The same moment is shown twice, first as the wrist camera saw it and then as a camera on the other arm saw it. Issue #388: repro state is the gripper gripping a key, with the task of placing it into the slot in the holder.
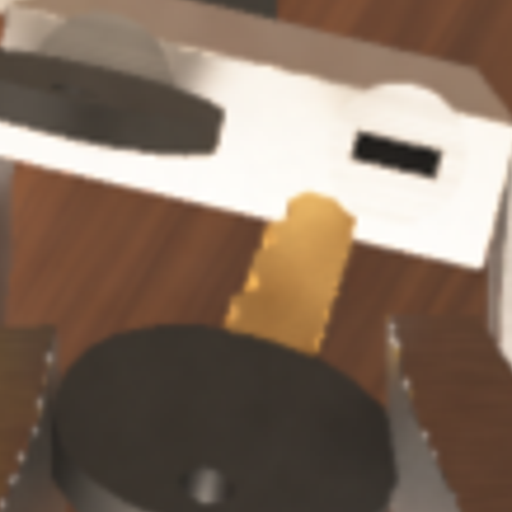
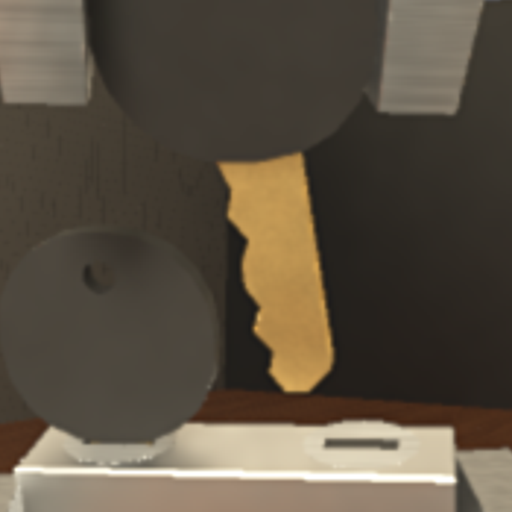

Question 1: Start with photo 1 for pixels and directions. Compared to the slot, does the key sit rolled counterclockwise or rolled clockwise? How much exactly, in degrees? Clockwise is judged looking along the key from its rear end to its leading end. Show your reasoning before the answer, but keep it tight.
Across its leading end, its midline runs from (304, 201) to (329, 208)
Matched to the slot, that would run from (304, 201) to (330, 208)
So it's rolled about 1° clockwise
Answer: clockwise, 1°
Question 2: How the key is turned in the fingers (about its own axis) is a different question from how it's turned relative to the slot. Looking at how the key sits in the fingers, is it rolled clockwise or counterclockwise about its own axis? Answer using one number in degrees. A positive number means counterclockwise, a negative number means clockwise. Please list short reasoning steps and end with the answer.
Across its leading end, its midline runs from (304, 201) to (329, 208)
Square in the fingers, that would run from (304, 203) to (330, 205)
So it's rolled about 13° clockwise
Answer: -13
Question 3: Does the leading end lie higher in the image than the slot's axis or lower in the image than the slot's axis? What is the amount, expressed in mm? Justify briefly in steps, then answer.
Leading end at (317, 204), slot at (396, 155)
Gap along the axis ≈ 9.8 mm
Pushed straight in, it lands at (318, 188)
Its miss has a component of 33.6 px toward the bottom of the picture
Scale that way ≈ 9.61 px/mm
Offset = 33.6 / 9.61 = 3.5 mm
Answer: lower, 3.5 mm
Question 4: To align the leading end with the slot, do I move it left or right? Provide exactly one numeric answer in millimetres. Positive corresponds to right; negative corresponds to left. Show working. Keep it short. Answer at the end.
Leading end at (317, 204), slot at (396, 155)
Gap along the axis ≈ 9.8 mm
Pushed straight in, it lands at (318, 188)
Its miss has a component of 78.1 px left
Scale that way ≈ 9.67 px/mm
Offset = 78.1 / 9.67 = 8.1 mm
Answer: 8.1
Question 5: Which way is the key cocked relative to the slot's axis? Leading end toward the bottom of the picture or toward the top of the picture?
up
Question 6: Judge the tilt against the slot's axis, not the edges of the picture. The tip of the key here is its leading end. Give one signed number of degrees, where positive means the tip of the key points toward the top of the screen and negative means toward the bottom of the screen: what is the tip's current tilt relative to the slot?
16
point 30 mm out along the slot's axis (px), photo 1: (407, 204)
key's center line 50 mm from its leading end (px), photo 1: (206, 497)
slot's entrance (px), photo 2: (361, 444)
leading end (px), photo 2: (298, 384)
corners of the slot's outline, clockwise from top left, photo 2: (325, 438), (399, 439), (398, 450), (323, 448)
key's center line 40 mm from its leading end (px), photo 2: (236, 47)
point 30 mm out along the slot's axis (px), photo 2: (360, 201)
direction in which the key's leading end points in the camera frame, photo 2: [0.15, 0.73, 0.66]
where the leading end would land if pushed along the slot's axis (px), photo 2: (300, 460)
